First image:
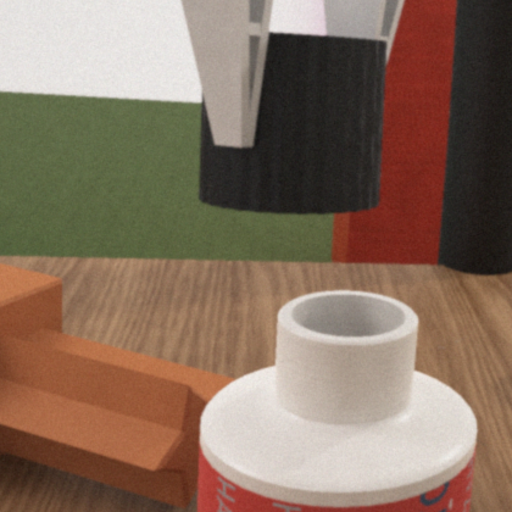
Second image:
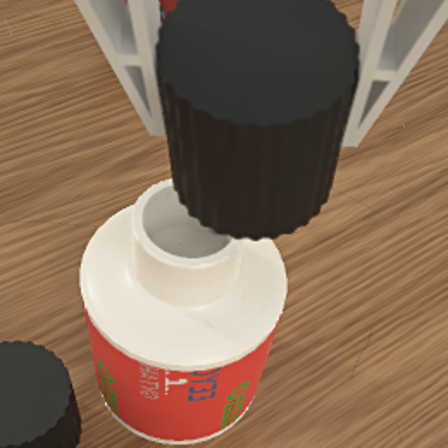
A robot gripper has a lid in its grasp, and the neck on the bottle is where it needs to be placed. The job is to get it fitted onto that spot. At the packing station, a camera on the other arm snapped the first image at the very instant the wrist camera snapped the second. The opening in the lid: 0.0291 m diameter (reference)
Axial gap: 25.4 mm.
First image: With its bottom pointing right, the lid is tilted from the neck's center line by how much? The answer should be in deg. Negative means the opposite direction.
1
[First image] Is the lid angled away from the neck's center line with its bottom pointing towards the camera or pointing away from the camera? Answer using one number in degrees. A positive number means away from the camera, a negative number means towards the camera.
-8
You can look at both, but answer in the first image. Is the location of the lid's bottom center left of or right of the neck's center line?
Left
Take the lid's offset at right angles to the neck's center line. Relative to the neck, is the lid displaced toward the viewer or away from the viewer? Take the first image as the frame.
Toward the viewer
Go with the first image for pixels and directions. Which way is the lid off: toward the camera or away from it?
Toward the camera, 6 mm.
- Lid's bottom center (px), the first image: (290, 200)
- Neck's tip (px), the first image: (349, 314)
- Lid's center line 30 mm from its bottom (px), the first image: (296, 43)
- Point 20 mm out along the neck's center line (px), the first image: (355, 221)
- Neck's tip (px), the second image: (189, 219)
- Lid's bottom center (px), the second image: (252, 172)
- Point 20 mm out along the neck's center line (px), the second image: (194, 160)
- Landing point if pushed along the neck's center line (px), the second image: (238, 247)
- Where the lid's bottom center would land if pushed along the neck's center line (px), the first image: (284, 324)
